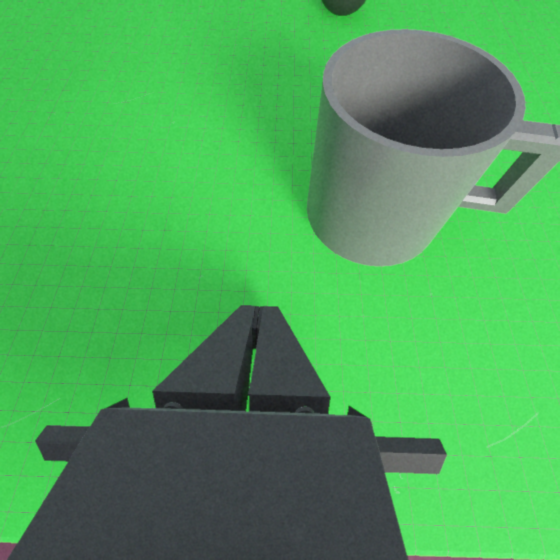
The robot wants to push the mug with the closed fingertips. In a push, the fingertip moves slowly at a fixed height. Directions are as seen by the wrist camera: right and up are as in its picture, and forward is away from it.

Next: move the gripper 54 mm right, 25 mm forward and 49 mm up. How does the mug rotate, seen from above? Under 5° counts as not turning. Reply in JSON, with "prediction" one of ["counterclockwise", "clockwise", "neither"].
{"prediction": "neither"}

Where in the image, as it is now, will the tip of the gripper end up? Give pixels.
[361, 222]
